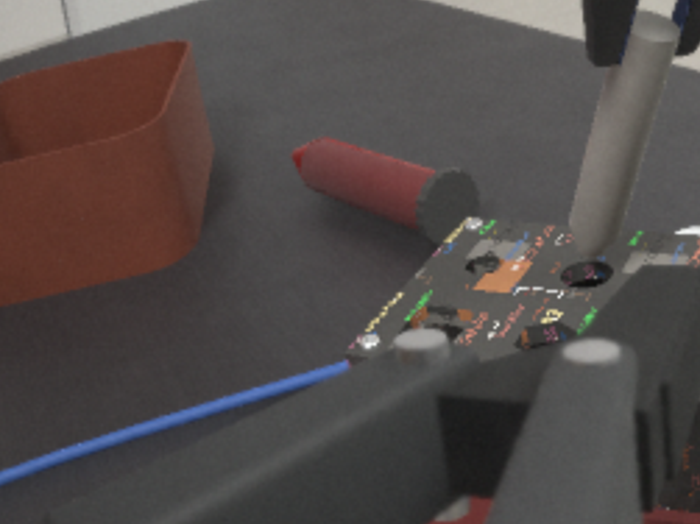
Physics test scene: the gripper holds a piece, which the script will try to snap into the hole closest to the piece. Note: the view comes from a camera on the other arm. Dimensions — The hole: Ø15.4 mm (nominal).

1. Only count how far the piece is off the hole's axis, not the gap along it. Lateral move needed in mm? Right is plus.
-2 mm
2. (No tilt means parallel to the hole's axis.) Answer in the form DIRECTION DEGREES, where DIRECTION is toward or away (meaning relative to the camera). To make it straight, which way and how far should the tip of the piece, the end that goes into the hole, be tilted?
toward 15
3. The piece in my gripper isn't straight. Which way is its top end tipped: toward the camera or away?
Toward the camera.
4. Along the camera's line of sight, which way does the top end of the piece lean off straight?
Toward the camera
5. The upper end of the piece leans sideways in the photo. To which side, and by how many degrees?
Right, 16°
